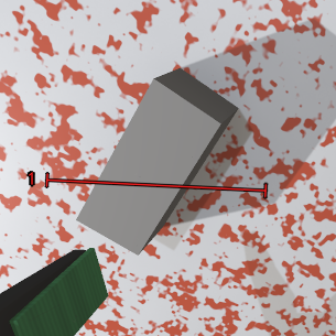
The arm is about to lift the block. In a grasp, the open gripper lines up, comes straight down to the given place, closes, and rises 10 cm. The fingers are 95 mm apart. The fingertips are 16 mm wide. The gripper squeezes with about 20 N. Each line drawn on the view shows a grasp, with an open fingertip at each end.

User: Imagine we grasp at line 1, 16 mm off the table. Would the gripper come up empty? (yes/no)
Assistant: no
